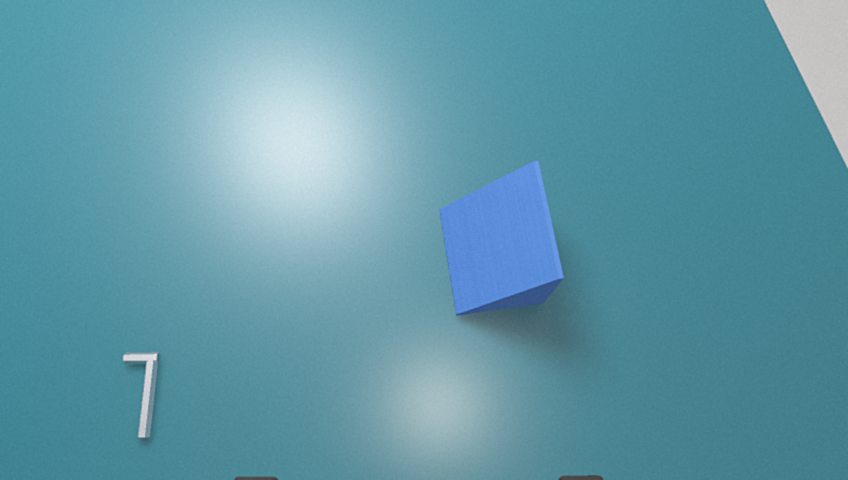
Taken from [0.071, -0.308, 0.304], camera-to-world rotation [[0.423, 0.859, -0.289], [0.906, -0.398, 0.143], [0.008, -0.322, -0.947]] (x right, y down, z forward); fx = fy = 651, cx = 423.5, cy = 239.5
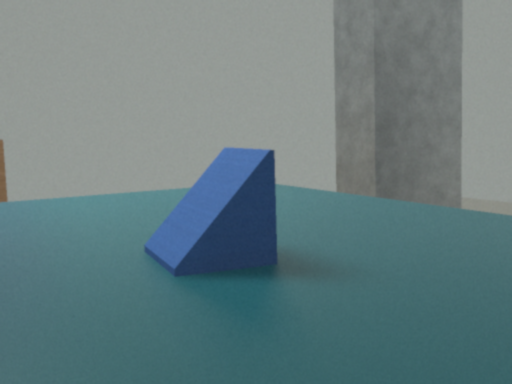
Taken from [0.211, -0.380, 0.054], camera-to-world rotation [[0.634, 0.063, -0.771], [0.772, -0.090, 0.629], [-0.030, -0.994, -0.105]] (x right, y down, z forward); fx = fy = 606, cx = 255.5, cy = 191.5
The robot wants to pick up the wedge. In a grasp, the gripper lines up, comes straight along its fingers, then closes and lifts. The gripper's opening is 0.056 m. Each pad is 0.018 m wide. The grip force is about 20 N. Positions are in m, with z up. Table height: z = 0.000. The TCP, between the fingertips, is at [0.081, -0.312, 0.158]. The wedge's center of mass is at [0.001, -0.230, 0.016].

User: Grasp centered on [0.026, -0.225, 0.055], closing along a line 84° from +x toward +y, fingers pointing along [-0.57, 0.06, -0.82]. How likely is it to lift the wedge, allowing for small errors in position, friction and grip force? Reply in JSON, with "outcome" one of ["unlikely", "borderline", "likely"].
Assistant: {"outcome": "unlikely"}
